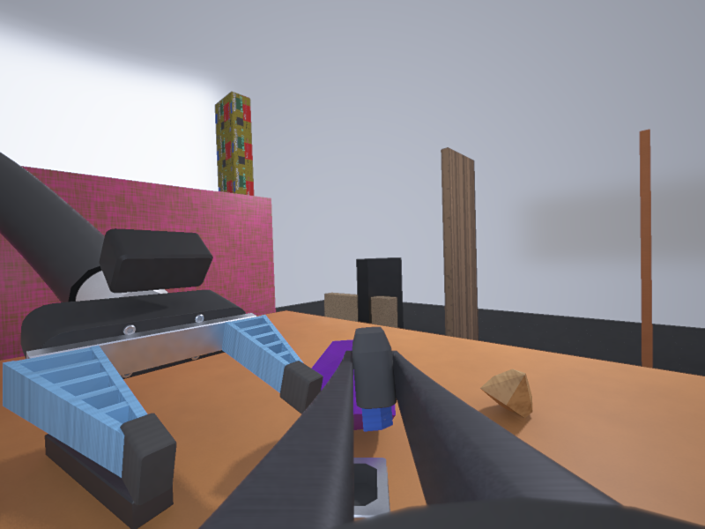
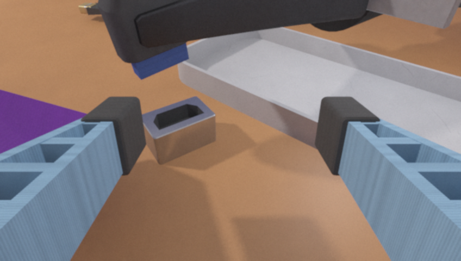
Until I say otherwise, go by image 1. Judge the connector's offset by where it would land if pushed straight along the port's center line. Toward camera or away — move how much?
1.8 mm toward the camera.

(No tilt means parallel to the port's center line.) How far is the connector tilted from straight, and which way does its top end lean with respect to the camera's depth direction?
6 degrees, top end away from the camera

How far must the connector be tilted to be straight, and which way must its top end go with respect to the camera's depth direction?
6 degrees, top end toward the camera

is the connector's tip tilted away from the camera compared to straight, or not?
no

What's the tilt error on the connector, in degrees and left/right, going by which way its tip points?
3° right

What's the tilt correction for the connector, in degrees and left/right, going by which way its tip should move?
3° left

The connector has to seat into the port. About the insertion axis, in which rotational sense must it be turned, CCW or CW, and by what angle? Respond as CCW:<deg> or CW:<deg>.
CW:4

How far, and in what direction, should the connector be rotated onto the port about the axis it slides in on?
4 degrees clockwise

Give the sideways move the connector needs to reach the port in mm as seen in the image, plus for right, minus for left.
-6.2 mm
